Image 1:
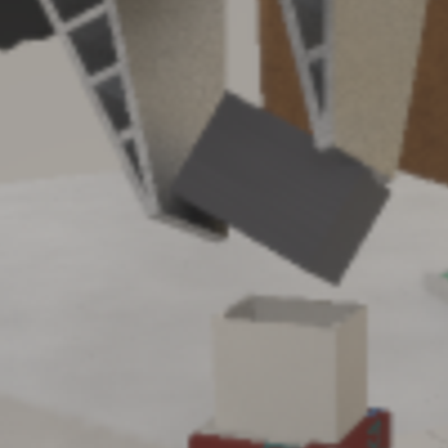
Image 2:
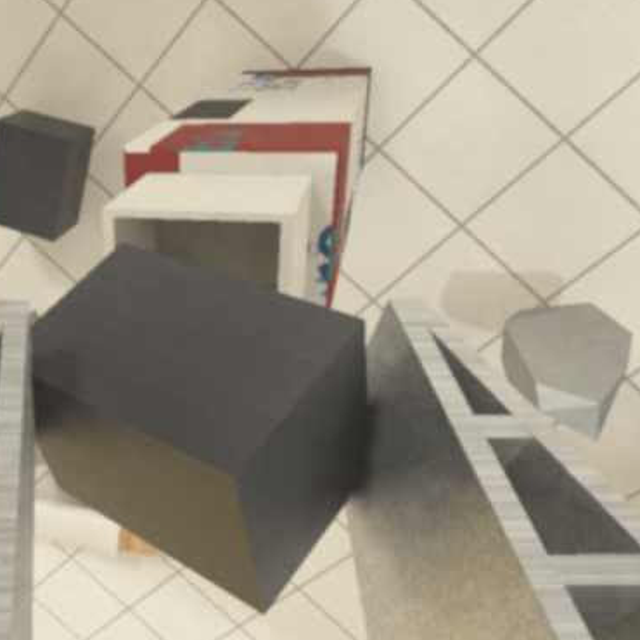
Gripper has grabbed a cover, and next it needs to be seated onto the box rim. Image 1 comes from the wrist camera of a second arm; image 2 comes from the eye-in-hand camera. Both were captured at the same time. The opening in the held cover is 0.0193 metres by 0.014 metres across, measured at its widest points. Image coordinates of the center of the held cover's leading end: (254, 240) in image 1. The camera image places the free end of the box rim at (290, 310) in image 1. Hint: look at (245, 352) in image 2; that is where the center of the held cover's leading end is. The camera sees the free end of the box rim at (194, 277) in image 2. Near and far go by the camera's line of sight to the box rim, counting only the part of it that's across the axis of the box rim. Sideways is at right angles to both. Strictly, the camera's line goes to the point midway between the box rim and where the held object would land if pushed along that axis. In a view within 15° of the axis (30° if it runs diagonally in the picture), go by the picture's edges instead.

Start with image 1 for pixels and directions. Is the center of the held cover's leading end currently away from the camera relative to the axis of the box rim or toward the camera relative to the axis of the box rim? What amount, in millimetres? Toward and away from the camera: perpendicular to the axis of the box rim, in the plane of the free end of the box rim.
Away, 5.9 mm
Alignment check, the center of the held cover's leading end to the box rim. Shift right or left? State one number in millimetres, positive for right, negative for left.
+4.7
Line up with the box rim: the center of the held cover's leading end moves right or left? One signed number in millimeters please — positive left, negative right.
-4.7
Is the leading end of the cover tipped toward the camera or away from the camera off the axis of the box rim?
Toward
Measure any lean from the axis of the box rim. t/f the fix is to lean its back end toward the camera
true
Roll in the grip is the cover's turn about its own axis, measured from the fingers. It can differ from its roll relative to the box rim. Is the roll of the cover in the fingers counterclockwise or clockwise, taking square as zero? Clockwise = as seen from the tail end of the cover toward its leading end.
Counterclockwise
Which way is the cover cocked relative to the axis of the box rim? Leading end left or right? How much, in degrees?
Left, 32 degrees
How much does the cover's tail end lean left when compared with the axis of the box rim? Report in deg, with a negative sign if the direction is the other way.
-32
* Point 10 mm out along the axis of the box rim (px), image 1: (288, 241)
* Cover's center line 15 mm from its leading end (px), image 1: (306, 150)
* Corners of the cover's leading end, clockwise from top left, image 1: (168, 191), (211, 213), (336, 287), (304, 270)
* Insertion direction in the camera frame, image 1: [0.06, 0.94, 0.34]
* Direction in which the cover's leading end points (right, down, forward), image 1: [-0.49, 0.85, 0.18]
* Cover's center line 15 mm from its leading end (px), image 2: (139, 470)
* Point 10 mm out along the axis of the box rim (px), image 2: (168, 313)
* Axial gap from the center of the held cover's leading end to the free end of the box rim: 9.1 mm
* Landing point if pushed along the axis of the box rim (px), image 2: (261, 315)
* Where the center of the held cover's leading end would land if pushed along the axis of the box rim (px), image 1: (257, 300)
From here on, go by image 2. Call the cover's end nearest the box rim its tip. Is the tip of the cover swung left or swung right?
It's swung right.
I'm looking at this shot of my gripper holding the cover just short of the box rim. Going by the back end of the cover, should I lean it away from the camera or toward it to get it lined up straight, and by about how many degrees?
Toward the camera, 32°
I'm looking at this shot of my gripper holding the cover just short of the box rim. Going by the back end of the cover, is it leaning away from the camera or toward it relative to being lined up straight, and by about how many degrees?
Away from the camera, 32°
